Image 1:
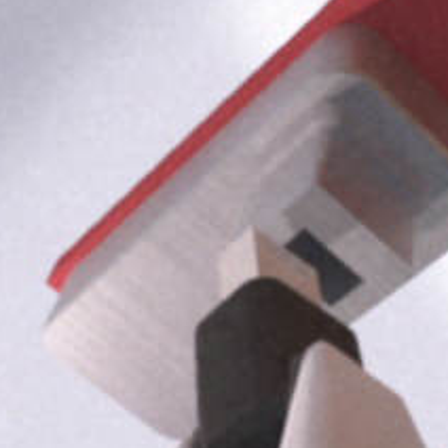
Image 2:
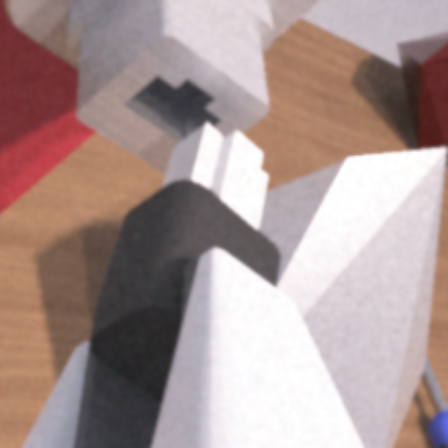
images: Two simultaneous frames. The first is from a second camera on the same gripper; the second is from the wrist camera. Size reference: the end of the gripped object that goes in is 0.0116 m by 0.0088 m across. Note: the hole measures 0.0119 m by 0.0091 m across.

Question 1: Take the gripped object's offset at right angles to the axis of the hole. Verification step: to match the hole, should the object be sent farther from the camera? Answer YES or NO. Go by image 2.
NO
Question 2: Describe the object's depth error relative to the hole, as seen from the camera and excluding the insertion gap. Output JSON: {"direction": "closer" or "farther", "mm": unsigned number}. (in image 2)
{"direction": "farther", "mm": 4.3}
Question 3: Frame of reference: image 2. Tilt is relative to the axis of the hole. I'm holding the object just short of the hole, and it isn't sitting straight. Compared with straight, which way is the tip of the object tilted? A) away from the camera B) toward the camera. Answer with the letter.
A
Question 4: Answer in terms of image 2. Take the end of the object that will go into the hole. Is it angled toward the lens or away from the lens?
Away from the lens
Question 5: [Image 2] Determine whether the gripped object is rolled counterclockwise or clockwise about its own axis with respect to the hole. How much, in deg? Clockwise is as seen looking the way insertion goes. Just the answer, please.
0°
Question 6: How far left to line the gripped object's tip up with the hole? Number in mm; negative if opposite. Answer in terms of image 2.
+6.1
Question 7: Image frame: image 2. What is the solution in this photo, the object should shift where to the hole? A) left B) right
A
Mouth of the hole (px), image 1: [318, 268]
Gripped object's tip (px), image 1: [267, 262]
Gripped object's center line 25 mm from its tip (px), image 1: [283, 393]
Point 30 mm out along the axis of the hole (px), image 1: [293, 411]
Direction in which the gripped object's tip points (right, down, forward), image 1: [-0.09, -0.64, 0.77]
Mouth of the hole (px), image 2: [173, 112]
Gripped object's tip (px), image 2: [220, 160]
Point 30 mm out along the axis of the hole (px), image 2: [178, 283]
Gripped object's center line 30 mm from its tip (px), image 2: [181, 327]
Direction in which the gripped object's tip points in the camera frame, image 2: [0.18, -0.68, 0.71]
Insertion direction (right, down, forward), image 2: [-0.03, -0.73, 0.68]
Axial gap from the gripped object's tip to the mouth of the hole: 5.4 mm
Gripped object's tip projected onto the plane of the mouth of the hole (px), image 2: [218, 133]
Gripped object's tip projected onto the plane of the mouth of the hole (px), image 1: [272, 241]
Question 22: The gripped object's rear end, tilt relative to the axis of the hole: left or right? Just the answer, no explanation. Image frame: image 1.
Right
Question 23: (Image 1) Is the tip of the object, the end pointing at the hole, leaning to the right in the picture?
No
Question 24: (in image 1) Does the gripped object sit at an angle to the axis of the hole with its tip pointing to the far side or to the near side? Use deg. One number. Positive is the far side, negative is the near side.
-2
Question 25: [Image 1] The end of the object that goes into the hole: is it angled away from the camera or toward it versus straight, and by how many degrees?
Toward the camera, 2°
